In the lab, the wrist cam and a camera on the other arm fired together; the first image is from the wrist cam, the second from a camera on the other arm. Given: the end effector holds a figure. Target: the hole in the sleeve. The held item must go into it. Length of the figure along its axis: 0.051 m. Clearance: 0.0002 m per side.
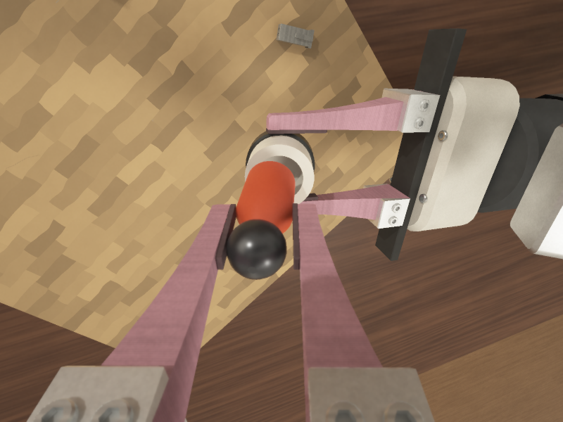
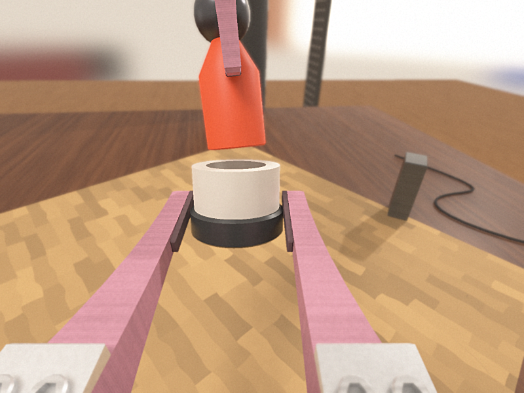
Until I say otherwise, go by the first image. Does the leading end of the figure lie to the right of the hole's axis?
No
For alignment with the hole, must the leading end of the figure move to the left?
No
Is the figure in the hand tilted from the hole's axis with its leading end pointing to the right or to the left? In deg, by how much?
Right, 3 degrees
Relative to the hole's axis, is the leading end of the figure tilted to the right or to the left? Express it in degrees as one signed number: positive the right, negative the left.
+3
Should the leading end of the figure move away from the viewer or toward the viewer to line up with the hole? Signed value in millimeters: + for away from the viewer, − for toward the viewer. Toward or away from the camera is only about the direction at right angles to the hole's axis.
0.0
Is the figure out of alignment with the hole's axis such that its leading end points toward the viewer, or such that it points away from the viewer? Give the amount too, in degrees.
Toward, 6 degrees
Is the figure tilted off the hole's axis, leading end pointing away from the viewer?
No
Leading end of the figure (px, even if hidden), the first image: (271, 182)
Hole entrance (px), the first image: (279, 178)
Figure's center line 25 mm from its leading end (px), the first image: (263, 216)
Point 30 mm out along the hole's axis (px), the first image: (277, 211)
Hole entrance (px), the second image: (236, 164)
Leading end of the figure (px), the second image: (237, 147)
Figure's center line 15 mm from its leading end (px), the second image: (232, 102)
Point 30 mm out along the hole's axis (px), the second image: (234, 70)
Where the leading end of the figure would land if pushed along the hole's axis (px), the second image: (237, 163)
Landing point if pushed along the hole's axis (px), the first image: (271, 177)
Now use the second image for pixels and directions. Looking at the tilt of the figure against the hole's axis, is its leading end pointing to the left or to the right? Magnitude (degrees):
Right, 5 degrees
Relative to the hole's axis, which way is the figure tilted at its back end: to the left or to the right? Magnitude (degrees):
Left, 5 degrees
